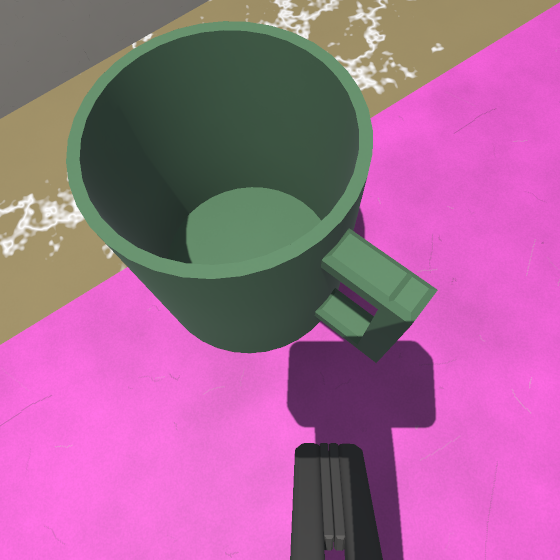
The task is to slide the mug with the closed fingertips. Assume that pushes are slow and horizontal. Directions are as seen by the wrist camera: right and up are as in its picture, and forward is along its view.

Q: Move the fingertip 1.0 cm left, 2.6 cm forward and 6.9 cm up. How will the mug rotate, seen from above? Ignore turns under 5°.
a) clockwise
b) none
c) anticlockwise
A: c
